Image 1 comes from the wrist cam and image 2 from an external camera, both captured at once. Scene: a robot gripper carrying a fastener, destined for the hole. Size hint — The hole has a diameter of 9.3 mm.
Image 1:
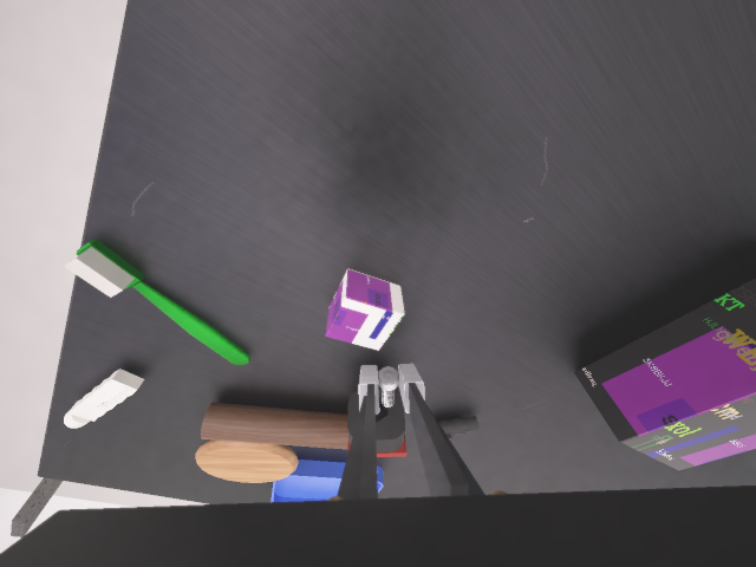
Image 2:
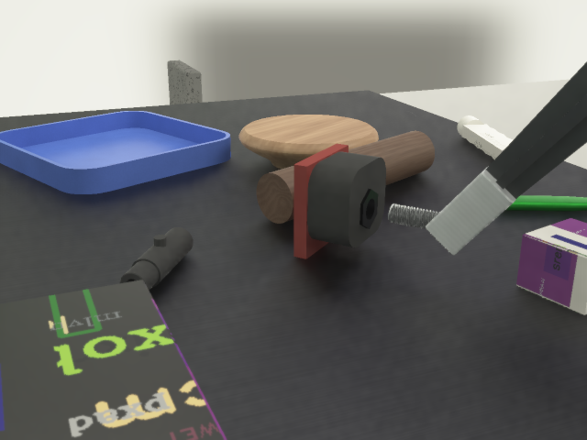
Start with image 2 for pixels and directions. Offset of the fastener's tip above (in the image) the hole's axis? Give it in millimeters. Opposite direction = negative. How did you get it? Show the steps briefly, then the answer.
Tip at (391, 213), hole at (370, 209)
Gap along the axis ≈ 12.4 mm
Pushed straight in, it lands at (363, 207)
Its miss has a component of 0.1 px up in the image
Scale that way ≈ 2.41 px/mm
Offset = 0.1 / 2.41 = 0.0 mm
Answer: 0.0
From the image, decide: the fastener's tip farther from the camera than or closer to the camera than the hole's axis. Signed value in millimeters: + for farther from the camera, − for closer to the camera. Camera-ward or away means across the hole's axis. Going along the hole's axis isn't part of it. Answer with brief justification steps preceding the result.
Image 2: tip at (391, 213), hole at (370, 209)
Image 1: tip at (387, 401), hole at (376, 407)
Let g be the gap along the axis, d the offset away from image 2's camera, and s the offset downward in image 2
s ≈ 0.0 mm
In image 2 it looks 8.6 mm out along the axis: 0.93 g + 0.36 d = 8.6
In image 1 it looks 7.6 mm across the axis (right is positive): -0.93 d + 0.36 s = 7.6
Solving: g = 12.4 mm, d = -8.2 mm
Answer: -8.2
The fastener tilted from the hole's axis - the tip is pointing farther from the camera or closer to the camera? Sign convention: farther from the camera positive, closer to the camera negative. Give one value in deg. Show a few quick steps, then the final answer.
If it were straight, the fastener would be seen about 70° from end-on
It's seen about 70° from end-on
Its rear end leans 70 - 70 = 0°
Answer: 0
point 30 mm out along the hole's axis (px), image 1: (375, 382)
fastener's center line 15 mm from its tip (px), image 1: (388, 388)
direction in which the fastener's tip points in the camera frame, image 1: [0.02, 0.79, 0.62]
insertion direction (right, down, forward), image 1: [0.02, 0.79, 0.62]
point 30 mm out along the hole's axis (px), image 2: (439, 221)
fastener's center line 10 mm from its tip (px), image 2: (415, 217)
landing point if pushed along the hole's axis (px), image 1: (387, 411)
